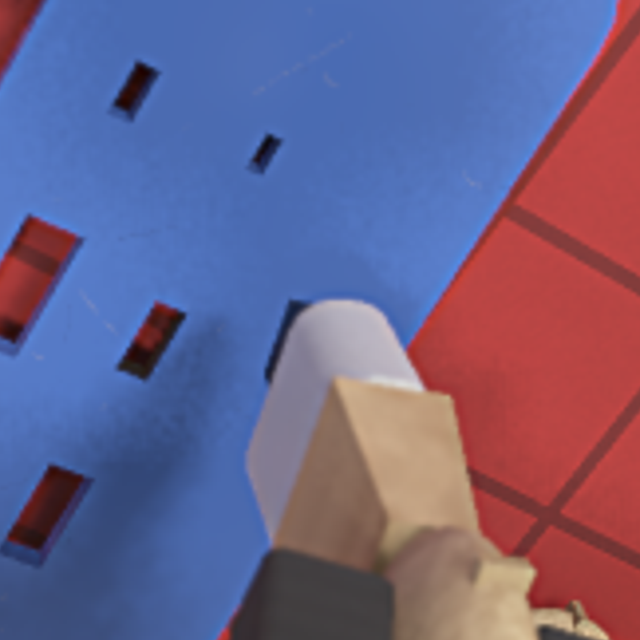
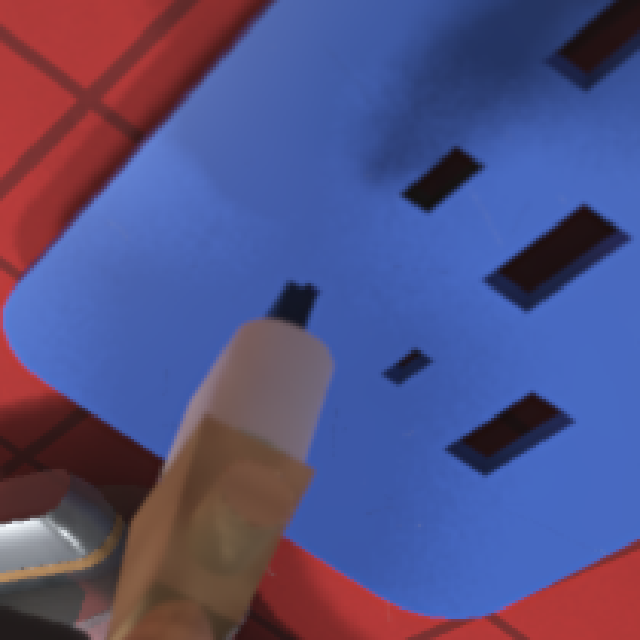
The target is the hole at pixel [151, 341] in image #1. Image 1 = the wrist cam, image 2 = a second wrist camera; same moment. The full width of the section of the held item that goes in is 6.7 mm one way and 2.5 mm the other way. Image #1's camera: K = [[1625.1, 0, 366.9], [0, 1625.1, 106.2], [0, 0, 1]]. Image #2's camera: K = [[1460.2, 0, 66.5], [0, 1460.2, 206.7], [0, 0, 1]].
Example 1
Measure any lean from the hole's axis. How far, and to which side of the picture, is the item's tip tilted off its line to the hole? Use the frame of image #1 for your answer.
3° to the left

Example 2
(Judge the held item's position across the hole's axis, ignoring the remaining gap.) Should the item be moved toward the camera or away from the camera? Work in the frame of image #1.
away from the camera

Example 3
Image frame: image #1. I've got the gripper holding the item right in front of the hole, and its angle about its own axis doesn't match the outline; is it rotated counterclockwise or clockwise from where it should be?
It's rotated 12° counterclockwise from where it should be.

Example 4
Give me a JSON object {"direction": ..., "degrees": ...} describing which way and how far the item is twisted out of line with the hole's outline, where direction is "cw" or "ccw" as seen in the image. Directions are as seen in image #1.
{"direction": "ccw", "degrees": 12}

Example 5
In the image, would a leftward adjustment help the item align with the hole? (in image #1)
Yes

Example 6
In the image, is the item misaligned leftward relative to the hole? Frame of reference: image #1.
No
